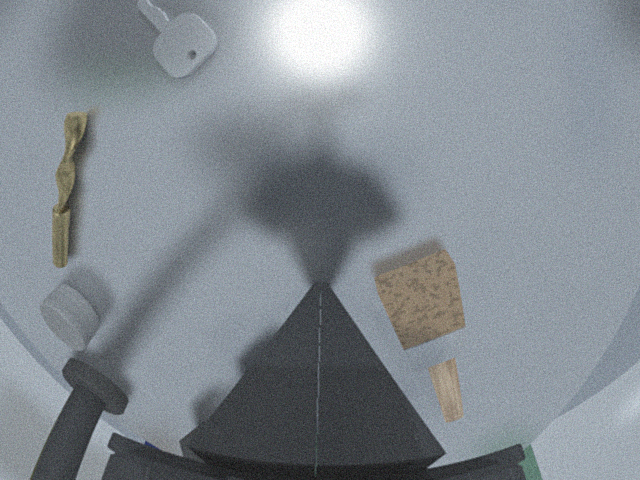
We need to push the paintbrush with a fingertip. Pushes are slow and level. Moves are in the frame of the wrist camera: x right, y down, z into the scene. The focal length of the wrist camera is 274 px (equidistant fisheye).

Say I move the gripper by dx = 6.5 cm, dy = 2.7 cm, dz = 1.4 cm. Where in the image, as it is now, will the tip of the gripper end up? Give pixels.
(435, 333)

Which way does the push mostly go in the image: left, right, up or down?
right

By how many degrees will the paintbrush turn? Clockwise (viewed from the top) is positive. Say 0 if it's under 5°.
16
